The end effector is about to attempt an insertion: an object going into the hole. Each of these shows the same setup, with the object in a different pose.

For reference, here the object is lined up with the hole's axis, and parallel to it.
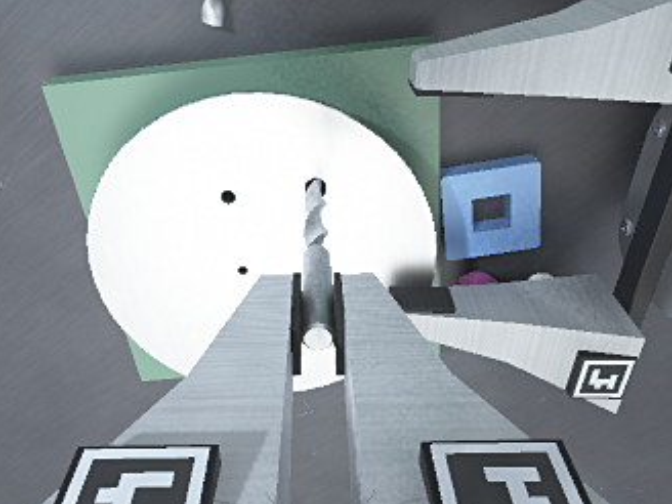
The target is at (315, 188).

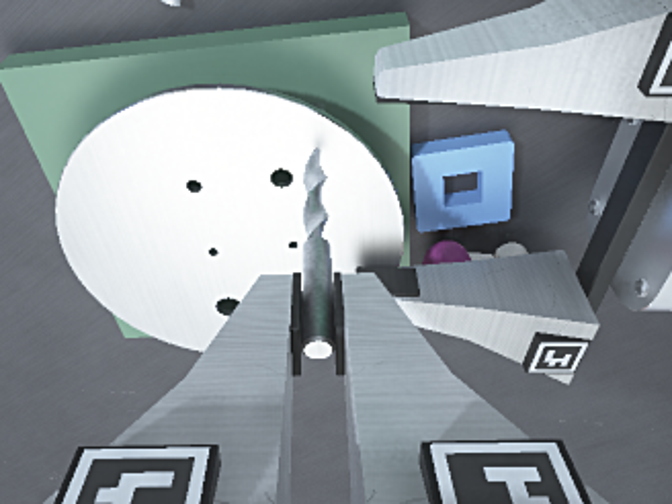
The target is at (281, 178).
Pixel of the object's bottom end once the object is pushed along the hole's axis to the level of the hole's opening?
(315, 157)

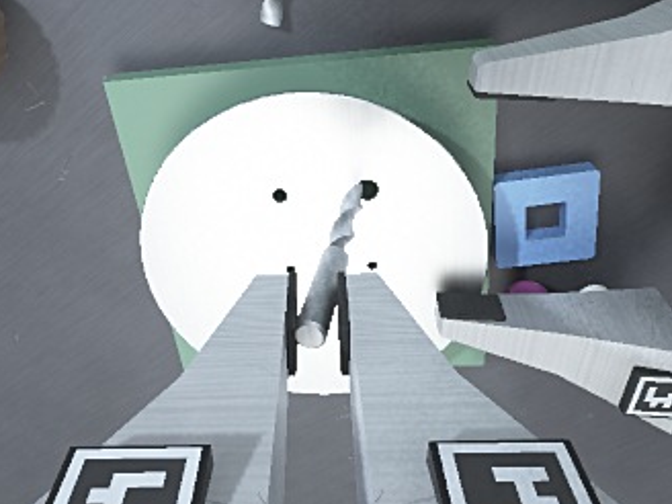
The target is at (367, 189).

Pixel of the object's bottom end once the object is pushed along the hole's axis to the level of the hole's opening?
(356, 192)

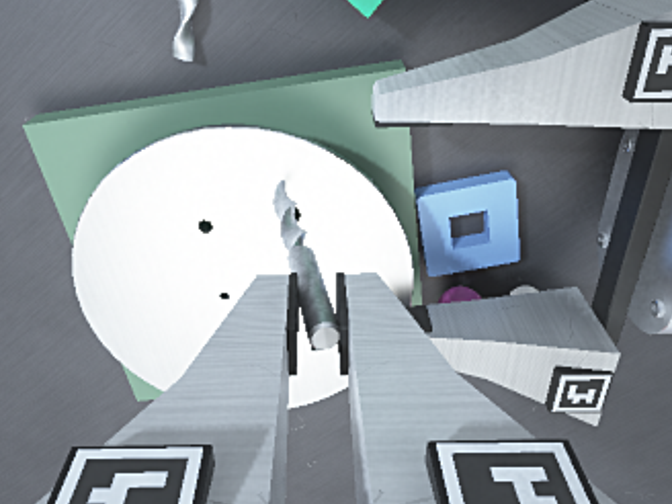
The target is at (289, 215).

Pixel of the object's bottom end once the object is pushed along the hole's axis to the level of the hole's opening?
(280, 189)

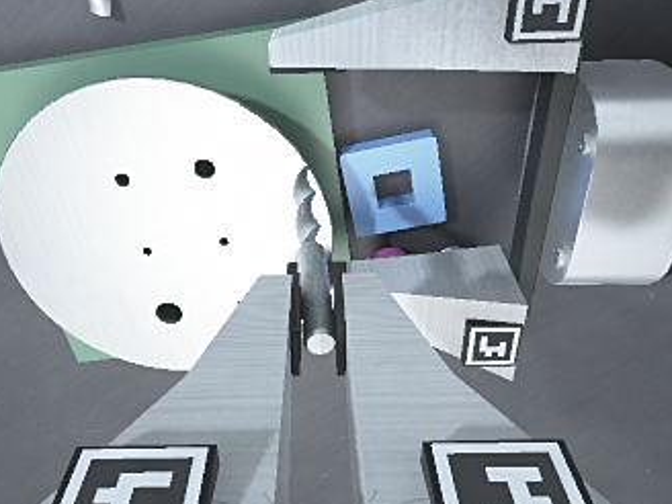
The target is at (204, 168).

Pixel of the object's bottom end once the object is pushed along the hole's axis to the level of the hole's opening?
(303, 163)

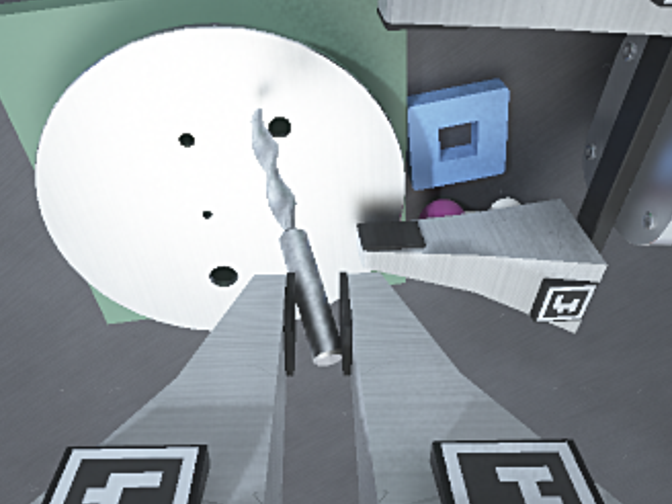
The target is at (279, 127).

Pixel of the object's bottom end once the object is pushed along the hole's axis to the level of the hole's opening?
(256, 105)

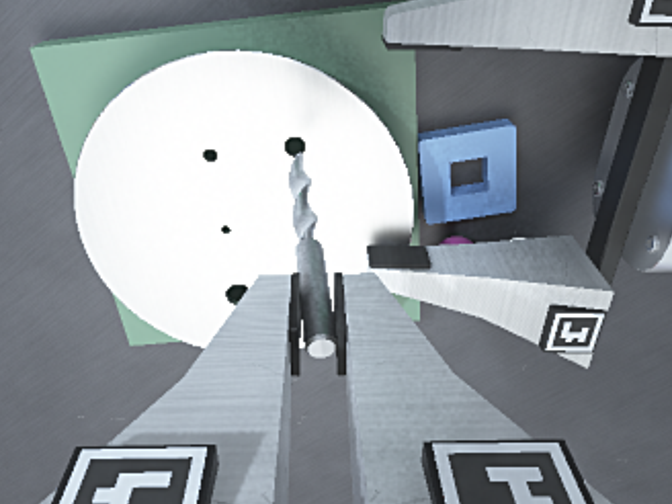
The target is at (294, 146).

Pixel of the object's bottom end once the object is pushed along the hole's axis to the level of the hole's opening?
(298, 146)

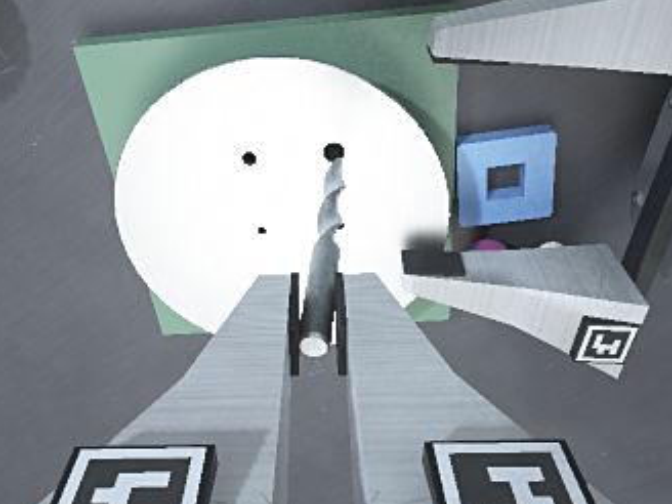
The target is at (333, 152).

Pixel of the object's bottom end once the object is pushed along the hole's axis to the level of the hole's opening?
(337, 150)
